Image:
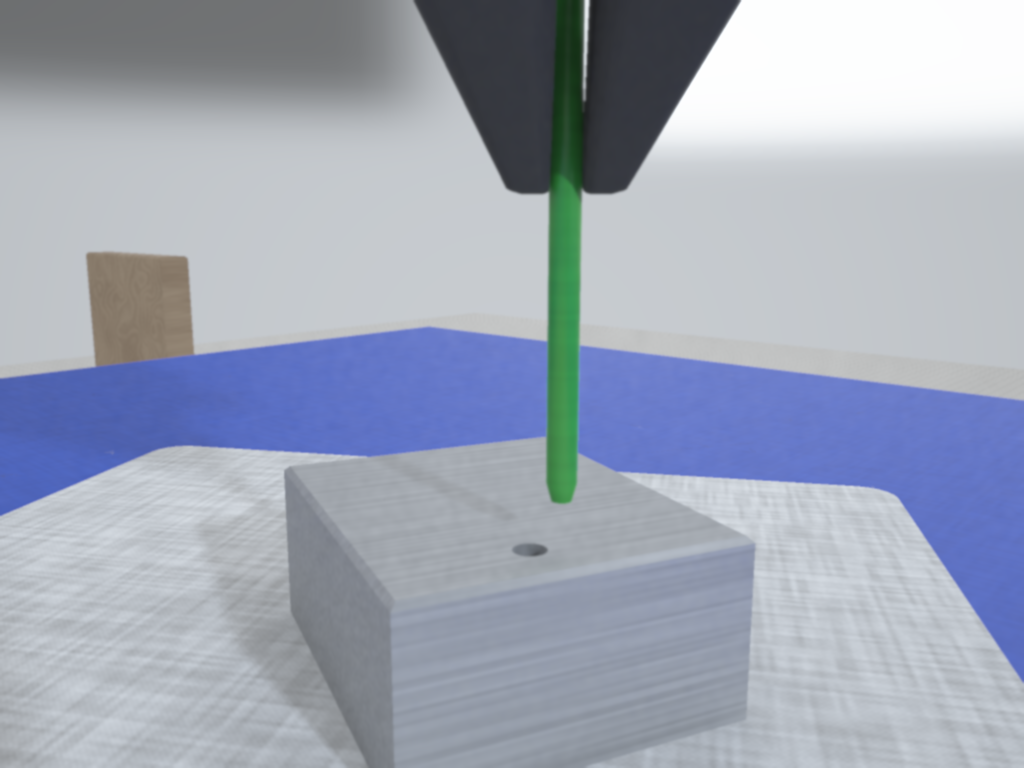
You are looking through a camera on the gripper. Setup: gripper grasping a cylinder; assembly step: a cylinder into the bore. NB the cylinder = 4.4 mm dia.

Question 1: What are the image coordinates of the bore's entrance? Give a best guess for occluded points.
(529, 549)
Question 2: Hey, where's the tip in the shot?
(561, 500)
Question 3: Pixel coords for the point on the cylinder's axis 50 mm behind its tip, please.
(566, 123)
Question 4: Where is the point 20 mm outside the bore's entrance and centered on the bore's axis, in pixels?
(530, 405)
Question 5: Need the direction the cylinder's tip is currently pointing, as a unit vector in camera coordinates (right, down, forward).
[0.00, 0.98, 0.19]
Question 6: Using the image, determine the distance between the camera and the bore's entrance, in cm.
12.3 cm
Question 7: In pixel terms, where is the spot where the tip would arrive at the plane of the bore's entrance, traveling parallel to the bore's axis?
(560, 542)
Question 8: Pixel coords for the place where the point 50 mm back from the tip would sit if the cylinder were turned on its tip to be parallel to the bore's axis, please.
(565, 124)
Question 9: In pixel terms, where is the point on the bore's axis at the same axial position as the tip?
(530, 506)
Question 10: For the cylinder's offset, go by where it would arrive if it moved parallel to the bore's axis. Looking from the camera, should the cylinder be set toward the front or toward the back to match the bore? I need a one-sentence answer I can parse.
It should be set toward the front.
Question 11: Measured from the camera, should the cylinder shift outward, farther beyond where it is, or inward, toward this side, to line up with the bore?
Inward
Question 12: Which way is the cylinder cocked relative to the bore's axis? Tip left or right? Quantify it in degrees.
0 degrees
